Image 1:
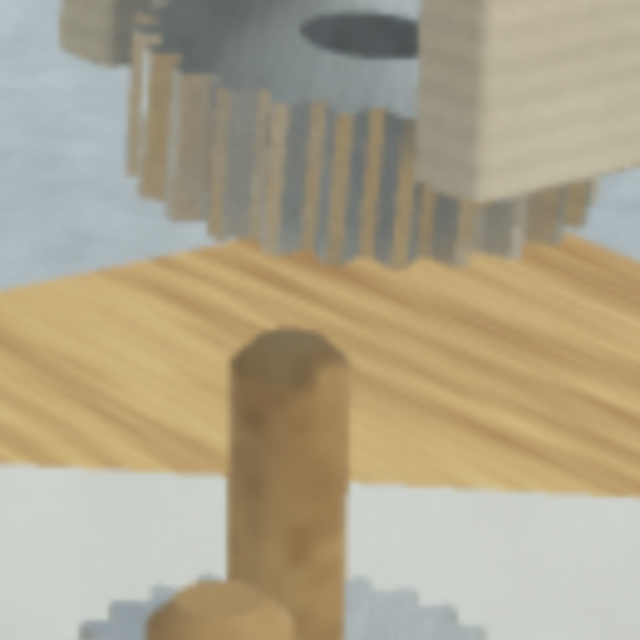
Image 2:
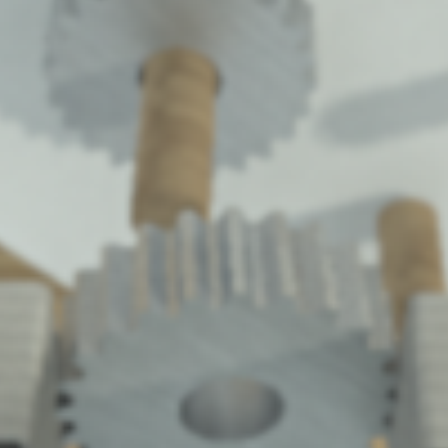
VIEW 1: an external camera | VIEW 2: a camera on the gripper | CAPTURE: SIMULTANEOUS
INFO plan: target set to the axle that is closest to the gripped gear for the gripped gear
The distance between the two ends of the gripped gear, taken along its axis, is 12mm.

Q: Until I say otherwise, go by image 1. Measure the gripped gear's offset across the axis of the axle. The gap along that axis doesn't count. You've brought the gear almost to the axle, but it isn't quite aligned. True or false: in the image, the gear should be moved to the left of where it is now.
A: True
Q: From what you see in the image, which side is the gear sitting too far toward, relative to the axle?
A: The right
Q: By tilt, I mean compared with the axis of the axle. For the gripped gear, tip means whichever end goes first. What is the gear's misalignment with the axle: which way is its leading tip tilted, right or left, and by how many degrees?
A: Left, 3 degrees
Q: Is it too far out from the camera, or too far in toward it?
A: Too far in toward the camera, 4.8 mm.
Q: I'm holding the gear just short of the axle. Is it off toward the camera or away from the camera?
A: It's off toward the camera.
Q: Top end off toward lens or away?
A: toward
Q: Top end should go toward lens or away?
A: away
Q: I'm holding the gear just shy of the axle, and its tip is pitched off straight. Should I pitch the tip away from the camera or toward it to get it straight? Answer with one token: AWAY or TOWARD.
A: TOWARD
